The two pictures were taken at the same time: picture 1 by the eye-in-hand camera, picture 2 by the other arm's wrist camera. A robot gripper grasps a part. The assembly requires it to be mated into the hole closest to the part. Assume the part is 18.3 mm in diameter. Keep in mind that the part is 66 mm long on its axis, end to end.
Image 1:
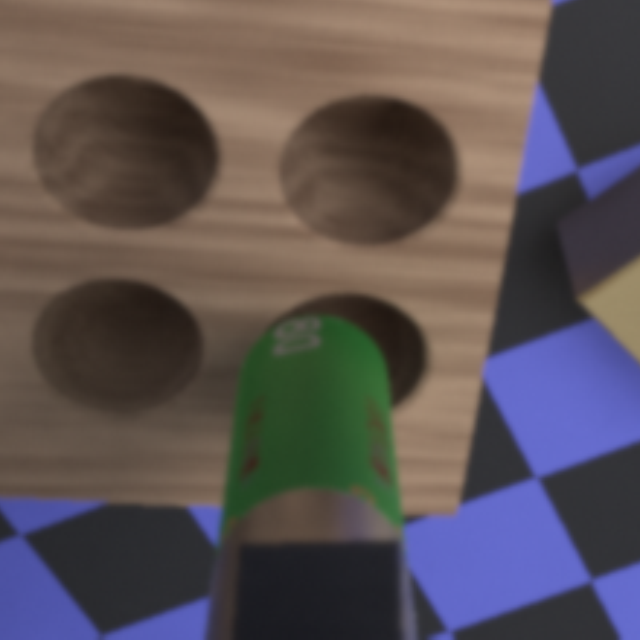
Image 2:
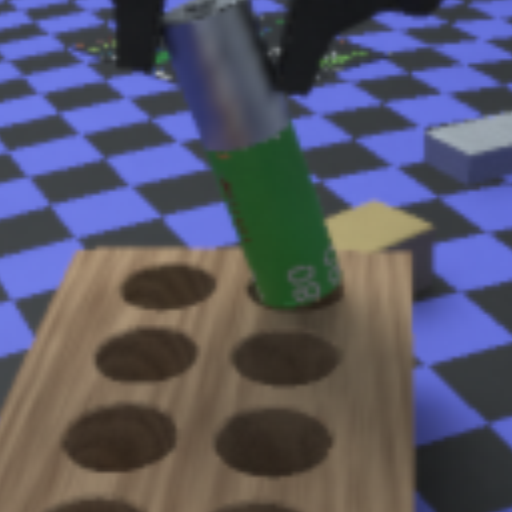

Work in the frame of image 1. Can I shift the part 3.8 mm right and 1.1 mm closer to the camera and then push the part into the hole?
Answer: No. Tilt the part's back end 16° farther from the camera, pivoting on its leading end. Then make that move, and slide it straight in.
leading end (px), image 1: [313, 384]
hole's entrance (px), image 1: [344, 363]
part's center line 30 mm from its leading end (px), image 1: [311, 531]
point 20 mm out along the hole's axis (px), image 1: [343, 492]
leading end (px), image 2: [301, 285]
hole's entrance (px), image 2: [295, 286]
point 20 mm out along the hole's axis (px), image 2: [294, 204]
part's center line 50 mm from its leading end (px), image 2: [226, 74]
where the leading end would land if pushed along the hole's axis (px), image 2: [301, 295]
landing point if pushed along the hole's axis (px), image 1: [313, 370]
